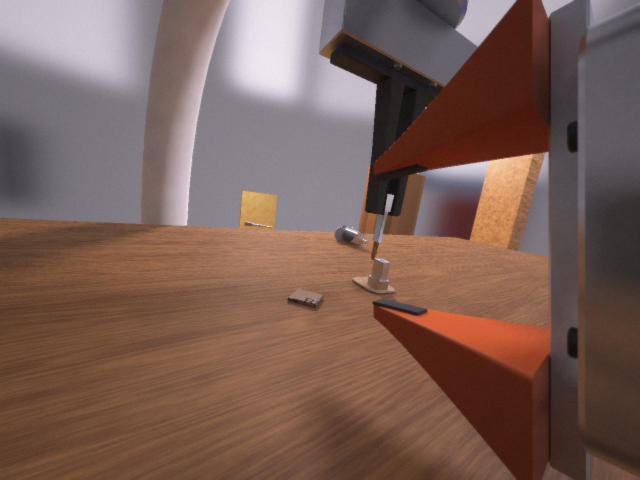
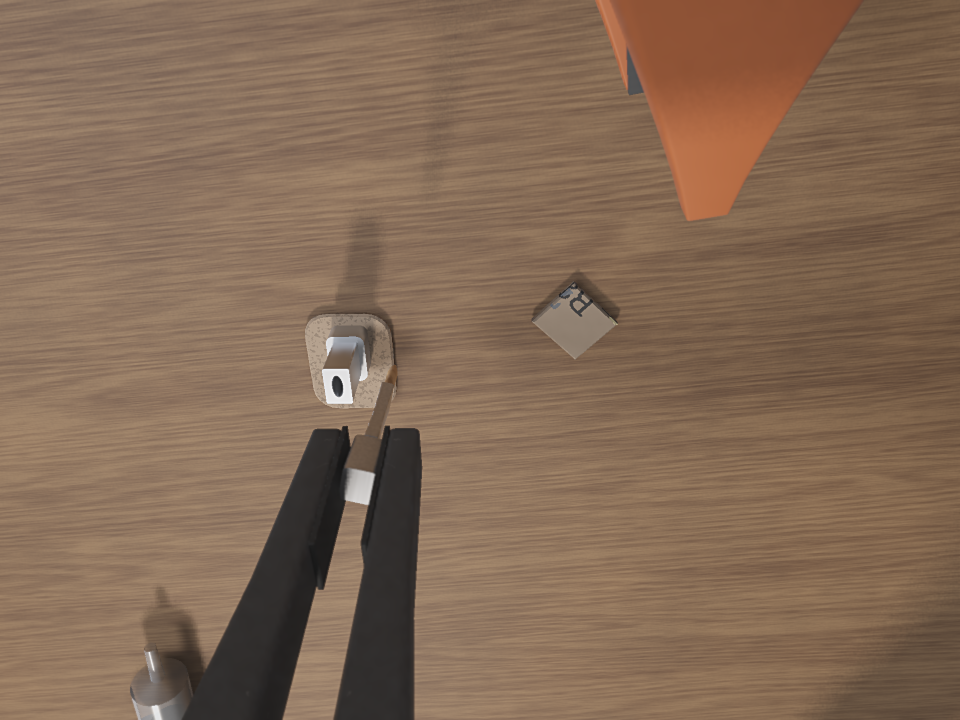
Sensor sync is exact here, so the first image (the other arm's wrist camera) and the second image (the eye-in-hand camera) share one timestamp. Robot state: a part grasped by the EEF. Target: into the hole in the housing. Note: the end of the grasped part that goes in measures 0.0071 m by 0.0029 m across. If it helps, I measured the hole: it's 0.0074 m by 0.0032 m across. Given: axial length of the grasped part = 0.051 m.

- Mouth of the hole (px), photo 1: [382, 260]
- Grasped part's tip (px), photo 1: [372, 259]
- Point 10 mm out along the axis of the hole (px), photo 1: [384, 248]
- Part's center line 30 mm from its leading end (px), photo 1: [381, 221]
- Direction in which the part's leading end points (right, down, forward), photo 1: [-0.18, 0.97, 0.17]
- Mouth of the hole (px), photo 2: [337, 386]
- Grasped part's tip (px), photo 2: [394, 369]
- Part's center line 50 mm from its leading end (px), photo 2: [358, 483]
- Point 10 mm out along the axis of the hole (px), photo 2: [330, 405]
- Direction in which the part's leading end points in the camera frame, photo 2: [0.05, -0.49, 0.87]
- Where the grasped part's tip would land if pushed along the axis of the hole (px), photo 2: [395, 364]
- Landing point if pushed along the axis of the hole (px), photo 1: [371, 263]
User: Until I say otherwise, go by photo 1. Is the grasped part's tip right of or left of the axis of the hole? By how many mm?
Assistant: Left, 8 mm
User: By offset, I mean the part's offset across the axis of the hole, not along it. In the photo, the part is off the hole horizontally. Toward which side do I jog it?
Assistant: The right side
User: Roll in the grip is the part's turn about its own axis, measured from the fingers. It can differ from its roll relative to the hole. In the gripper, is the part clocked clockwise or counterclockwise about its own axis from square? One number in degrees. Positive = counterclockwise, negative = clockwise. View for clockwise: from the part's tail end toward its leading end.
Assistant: -14.1
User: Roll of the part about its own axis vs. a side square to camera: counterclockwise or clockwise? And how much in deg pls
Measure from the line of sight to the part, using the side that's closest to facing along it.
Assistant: Hard to tell from this view: probably between 7.0° counterclockwise and 58.0° counterclockwise. I'd look again from closer, or from another side.
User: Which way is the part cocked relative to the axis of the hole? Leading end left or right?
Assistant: Left
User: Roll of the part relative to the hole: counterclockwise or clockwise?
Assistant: Clockwise
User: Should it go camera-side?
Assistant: No.
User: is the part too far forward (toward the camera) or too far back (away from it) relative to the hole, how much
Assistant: too far forward, 17 mm
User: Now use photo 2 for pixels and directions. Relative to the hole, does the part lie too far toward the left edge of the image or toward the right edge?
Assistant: It lies too far toward the right edge.
